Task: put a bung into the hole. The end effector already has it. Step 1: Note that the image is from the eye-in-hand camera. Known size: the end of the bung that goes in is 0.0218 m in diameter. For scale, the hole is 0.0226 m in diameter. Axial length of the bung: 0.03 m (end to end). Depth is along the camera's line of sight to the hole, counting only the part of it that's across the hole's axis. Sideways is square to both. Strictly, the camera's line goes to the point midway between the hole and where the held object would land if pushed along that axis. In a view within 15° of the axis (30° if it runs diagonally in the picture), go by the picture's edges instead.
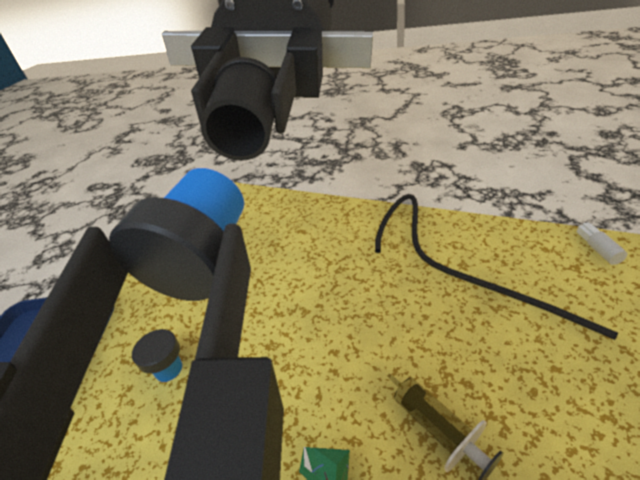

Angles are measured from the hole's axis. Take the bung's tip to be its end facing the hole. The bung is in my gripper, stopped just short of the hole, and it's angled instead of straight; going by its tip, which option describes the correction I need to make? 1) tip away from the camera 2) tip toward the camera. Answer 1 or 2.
1
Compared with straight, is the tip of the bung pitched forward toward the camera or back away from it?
The tip is pitched forward toward the camera.
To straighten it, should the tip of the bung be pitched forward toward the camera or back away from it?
The tip should be pitched back away from the camera.
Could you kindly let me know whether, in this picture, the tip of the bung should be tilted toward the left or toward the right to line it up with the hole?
The tip should be tilted toward the left.
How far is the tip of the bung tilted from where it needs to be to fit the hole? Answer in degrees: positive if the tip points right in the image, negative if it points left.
+12°
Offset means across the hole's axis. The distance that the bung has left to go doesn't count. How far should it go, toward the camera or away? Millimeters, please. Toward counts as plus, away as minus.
-2 mm
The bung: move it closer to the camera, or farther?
Farther
